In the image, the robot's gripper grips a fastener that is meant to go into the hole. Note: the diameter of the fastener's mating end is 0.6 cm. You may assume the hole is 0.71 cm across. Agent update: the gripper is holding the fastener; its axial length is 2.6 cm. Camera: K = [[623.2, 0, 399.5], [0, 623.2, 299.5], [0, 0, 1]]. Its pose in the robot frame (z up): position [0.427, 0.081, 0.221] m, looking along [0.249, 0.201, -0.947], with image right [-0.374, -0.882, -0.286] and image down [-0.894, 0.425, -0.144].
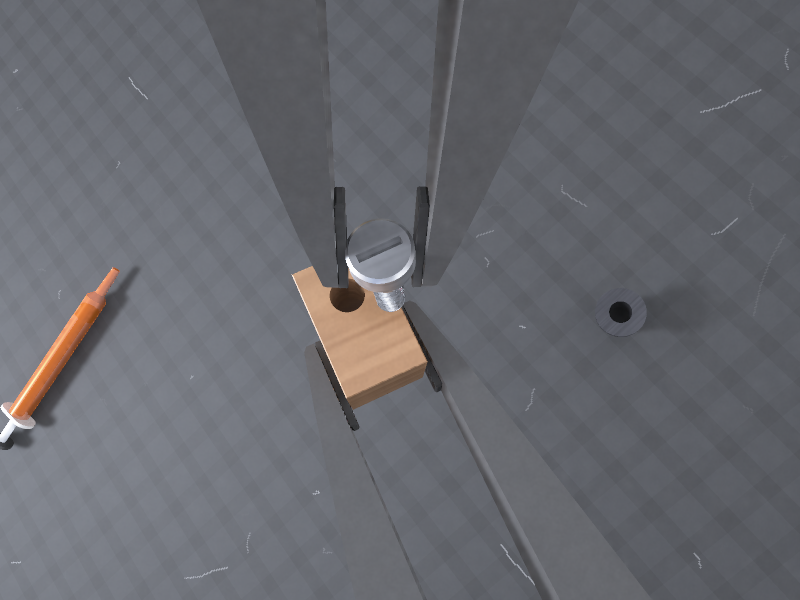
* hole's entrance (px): [347, 295]
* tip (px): [390, 298]
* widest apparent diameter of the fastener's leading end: 29 px
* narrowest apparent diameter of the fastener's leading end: 27 px
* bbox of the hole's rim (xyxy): [329, 278, 364, 312]
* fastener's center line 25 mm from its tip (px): [379, 250]
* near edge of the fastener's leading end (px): [392, 312]
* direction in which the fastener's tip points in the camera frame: [0.06, 0.31, 0.95]
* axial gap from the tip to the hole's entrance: 1.2 mm
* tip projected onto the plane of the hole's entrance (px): [390, 300]
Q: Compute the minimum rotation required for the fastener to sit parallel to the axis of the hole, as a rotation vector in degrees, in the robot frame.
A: [3, -3, -1]
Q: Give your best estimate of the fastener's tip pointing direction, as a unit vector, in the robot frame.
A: [-0.06, 0.27, -0.96]
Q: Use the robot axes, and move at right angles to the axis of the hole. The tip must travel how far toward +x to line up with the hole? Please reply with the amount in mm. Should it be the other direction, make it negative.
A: 4.2
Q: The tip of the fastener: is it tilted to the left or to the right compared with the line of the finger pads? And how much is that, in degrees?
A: right, 6°
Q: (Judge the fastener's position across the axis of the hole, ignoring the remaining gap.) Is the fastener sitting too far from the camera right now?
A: No
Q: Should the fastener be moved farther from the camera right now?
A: Yes
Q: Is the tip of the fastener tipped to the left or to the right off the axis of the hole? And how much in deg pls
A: right, 3°
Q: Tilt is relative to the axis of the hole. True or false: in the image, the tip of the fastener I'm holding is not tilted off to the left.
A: True
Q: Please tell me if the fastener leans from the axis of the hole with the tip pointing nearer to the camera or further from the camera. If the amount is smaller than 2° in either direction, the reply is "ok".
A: nearer
